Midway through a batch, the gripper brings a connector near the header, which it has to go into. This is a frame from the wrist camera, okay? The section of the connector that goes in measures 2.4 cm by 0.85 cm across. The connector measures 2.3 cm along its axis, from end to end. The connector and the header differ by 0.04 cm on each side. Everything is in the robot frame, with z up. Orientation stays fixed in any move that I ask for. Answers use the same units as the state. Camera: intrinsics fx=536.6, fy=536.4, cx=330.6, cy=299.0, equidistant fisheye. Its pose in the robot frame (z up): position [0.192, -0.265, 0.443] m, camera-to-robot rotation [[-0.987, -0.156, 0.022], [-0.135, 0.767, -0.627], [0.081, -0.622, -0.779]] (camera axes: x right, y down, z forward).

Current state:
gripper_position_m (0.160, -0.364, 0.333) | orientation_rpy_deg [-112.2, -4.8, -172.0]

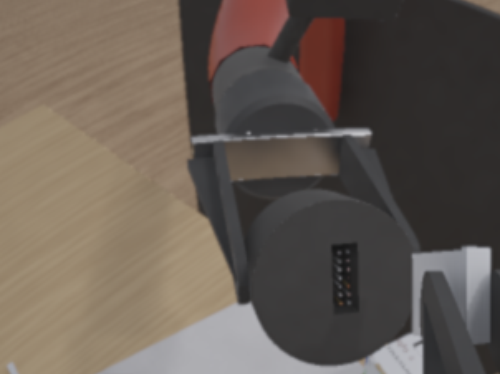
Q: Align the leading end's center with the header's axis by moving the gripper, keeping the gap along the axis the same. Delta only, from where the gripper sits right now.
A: (0.015, 0.006, 0.000)
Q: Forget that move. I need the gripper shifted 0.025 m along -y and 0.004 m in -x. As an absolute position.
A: (0.156, -0.389, 0.333)
